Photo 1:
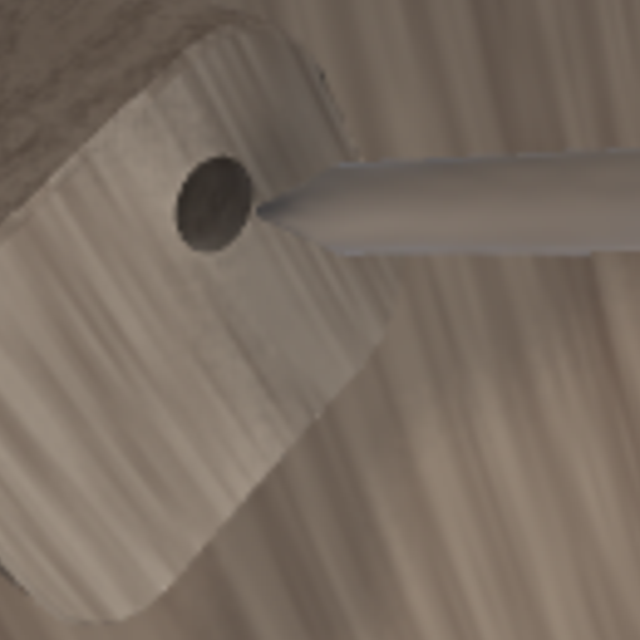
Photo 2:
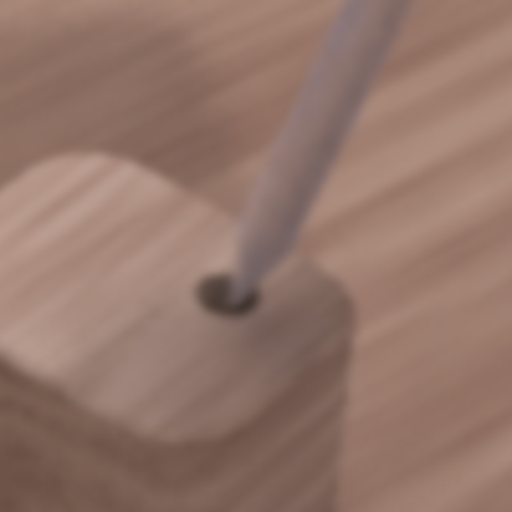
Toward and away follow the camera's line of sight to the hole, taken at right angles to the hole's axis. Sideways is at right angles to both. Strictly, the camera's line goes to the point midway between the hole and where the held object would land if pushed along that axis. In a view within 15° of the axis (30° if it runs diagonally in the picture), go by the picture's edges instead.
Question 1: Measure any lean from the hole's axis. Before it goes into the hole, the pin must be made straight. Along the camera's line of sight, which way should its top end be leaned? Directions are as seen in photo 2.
Toward the camera
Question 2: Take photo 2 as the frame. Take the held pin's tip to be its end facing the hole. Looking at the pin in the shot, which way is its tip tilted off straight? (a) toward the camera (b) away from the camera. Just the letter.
a
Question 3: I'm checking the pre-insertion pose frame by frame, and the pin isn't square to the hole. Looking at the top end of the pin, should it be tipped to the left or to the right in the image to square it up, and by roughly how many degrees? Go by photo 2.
To the left, about 17°
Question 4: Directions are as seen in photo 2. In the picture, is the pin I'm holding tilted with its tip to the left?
Yes
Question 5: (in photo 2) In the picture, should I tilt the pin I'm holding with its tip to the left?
No
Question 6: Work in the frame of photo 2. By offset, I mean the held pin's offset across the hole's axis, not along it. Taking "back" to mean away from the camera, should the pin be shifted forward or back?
back
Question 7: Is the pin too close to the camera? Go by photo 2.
Yes.
